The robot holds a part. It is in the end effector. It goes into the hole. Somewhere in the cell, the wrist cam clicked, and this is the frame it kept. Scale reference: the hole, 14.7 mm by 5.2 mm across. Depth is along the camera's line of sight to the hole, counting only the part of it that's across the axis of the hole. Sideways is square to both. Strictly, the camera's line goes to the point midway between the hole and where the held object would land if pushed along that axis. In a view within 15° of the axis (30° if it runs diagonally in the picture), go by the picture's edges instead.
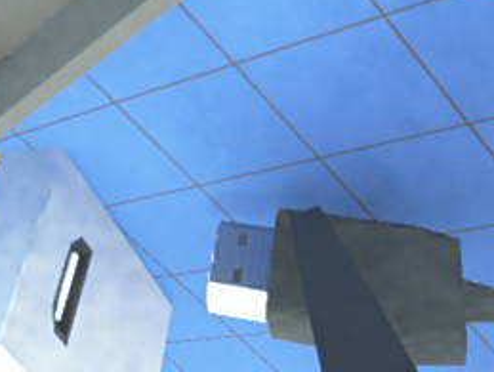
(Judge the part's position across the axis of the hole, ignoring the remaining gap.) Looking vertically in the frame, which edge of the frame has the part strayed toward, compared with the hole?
The top edge

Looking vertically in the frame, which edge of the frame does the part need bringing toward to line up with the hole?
The bottom edge

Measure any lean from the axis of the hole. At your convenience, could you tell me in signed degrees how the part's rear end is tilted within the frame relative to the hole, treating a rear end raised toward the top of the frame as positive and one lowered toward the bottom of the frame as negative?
-7°

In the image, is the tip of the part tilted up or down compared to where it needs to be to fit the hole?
up

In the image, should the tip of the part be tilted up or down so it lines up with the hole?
down

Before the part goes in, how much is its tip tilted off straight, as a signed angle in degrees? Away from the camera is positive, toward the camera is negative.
-11°

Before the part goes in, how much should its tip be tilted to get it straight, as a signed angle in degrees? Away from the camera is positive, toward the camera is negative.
+11°

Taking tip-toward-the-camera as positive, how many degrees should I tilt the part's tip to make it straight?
-11 degrees

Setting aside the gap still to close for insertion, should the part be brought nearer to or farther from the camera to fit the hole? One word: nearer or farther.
nearer

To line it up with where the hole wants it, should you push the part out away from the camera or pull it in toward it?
Pull in
